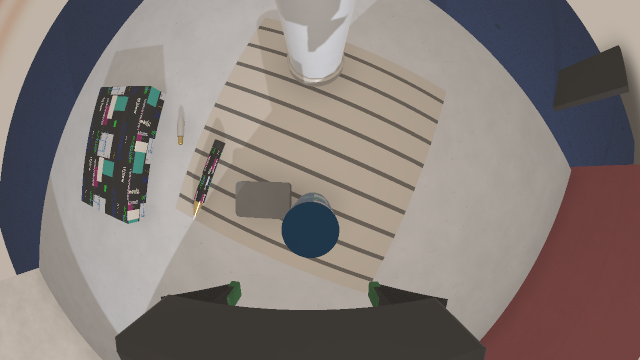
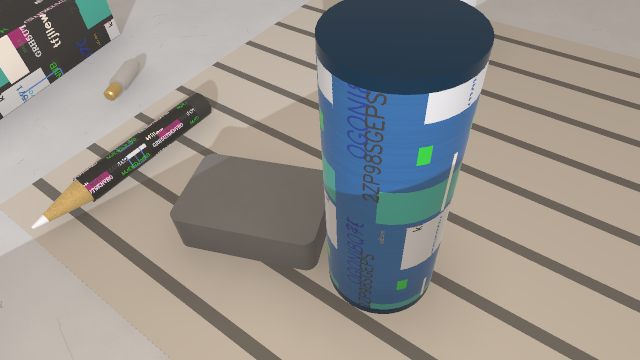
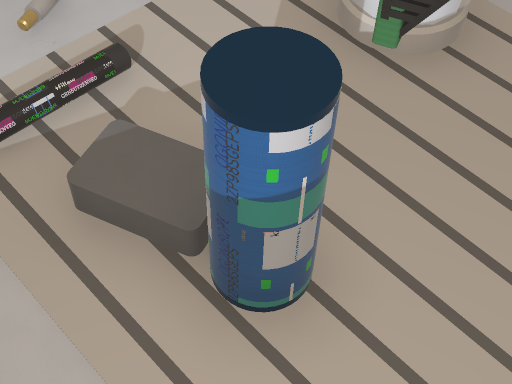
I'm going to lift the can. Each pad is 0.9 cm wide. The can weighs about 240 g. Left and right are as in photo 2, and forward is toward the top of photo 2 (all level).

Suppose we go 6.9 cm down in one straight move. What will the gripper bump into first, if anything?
Nothing
